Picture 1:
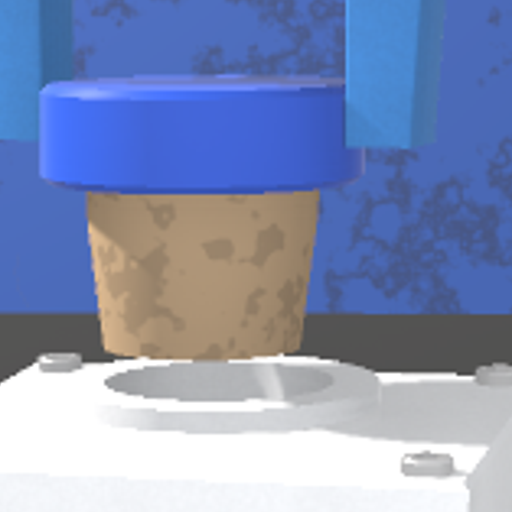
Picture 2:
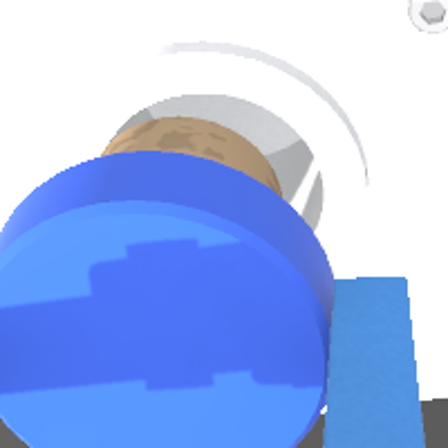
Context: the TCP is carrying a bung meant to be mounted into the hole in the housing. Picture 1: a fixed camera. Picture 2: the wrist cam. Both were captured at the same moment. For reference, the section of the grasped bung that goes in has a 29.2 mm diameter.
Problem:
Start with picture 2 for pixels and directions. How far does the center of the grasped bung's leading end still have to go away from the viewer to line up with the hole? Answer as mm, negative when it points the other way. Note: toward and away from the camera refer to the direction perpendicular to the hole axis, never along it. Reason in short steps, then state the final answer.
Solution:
Picture 2: leading end at (186, 202), hole at (211, 192)
Picture 1: leading end at (201, 346), hole at (218, 380)
Let g be the gap along the axis, d the offset away from picture 2's camera, and s the offset to the right in picture 2
s ≈ -3.0 mm
In picture 2 it looks 2.0 mm out along the axis: 0.55 g + 0.84 d + 0.01 s = 2.0
In picture 1 it looks 4.4 mm out along the axis: 0.98 g - 0.14 d - 0.11 s = 4.4
Solving: g = 4.1 mm, d = -0.3 mm
=> 0.3
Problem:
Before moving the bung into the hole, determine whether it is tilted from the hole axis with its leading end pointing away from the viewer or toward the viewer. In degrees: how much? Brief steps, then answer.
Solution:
If it were straight, the bung would be seen about 34° from end-on
It's seen about 33° from end-on
Its back end leans 34 - 33 = 1° toward the viewer, so its leading end points away from the viewer
=> Away, 1°
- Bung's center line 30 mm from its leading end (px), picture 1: (202, 112)
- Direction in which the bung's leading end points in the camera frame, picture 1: [0.01, 0.98, 0.21]
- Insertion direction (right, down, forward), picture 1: [0.03, 0.97, 0.23]
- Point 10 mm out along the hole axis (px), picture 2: (203, 234)
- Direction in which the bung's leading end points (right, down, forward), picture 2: [-0.01, -0.57, 0.82]
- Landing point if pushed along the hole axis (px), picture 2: (189, 185)
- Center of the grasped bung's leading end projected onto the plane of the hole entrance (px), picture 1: (202, 378)
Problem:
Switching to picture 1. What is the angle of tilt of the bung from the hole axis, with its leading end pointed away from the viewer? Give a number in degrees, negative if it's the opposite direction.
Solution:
-1
